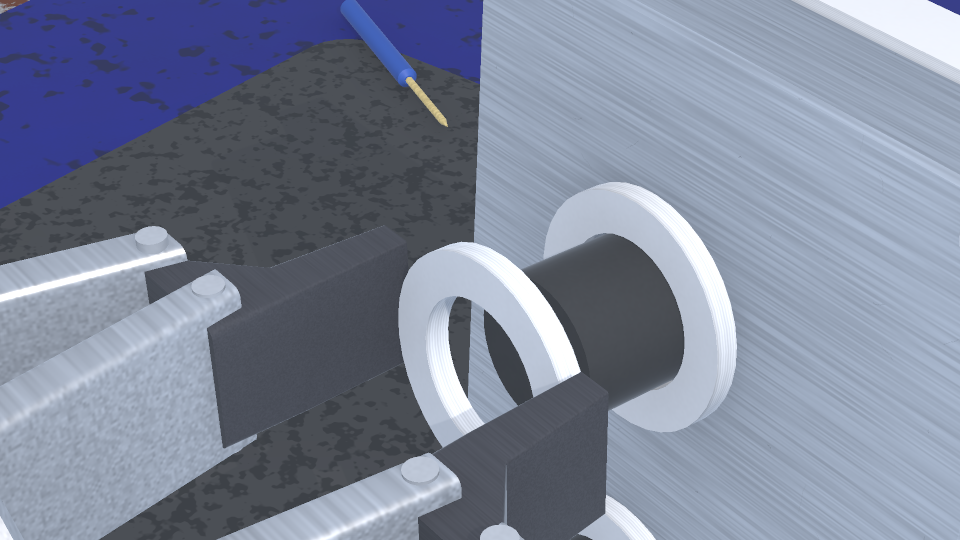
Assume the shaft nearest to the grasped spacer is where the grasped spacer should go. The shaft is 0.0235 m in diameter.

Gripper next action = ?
It's lined up and straight, so slide it straight on.
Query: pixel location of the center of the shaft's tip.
(535,353)
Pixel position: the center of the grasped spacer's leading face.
(501,368)
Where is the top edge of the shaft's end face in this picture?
(501,277)
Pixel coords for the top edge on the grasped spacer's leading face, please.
(446,246)
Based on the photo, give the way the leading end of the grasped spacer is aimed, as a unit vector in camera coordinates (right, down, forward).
[0.78, -0.33, 0.53]
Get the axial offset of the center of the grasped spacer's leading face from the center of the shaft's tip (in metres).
0.0062 m
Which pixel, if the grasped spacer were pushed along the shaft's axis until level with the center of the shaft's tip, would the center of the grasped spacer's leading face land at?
(535,353)
